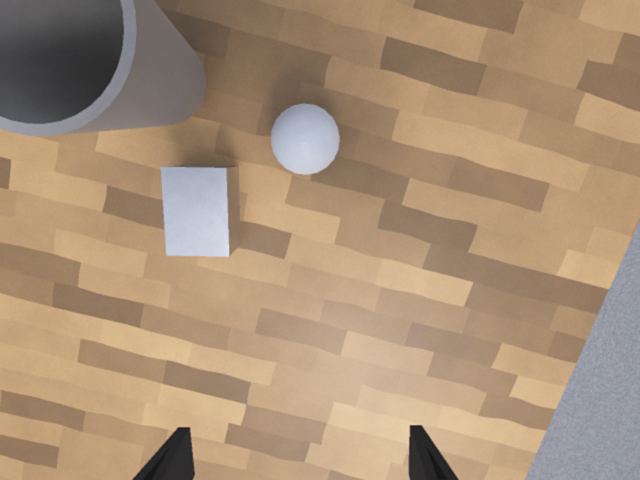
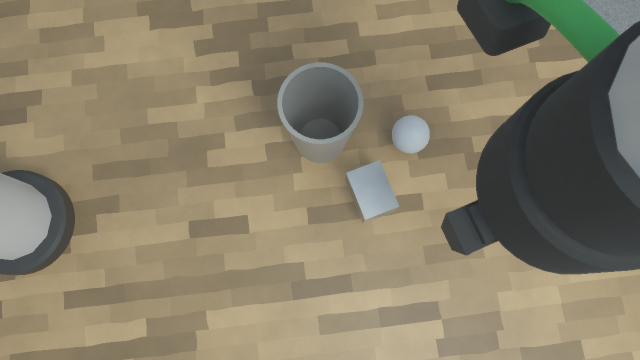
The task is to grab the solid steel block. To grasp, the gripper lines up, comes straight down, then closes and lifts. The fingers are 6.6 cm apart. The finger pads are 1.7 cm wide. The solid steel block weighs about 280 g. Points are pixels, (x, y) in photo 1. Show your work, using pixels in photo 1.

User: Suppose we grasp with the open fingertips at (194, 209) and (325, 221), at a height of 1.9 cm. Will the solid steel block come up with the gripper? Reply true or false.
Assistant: Way in: a finger hits the solid steel block at (182, 193).
Answer: false
